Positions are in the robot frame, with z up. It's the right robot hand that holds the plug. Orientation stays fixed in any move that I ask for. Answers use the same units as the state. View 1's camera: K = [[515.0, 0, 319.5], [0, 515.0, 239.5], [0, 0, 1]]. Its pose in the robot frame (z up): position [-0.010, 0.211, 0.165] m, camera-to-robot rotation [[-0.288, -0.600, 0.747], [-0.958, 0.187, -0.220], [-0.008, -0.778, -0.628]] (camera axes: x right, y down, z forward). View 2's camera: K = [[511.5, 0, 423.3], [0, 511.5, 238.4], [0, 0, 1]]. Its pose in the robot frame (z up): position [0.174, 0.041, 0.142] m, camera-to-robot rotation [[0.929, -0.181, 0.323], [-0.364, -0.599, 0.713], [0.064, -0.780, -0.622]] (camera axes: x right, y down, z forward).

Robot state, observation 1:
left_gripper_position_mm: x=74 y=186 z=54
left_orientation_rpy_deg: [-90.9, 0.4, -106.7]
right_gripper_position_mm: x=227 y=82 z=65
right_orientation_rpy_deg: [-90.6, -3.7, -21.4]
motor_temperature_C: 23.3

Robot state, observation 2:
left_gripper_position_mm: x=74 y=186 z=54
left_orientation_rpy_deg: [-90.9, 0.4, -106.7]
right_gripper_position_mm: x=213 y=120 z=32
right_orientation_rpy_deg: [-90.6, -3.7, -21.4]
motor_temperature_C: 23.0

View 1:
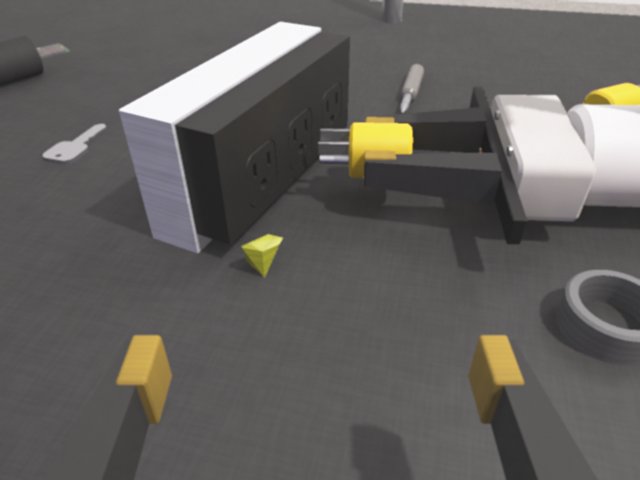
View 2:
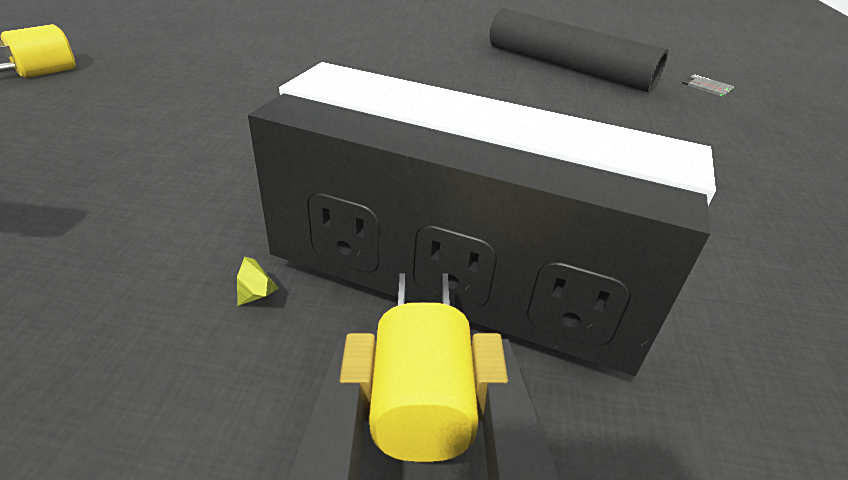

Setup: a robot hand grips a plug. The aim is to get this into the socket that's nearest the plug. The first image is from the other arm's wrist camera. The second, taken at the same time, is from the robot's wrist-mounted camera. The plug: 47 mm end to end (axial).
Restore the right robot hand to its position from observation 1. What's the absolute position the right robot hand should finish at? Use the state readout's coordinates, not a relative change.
x=227 y=82 z=65
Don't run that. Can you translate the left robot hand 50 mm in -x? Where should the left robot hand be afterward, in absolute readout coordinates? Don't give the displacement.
x=24 y=186 z=54
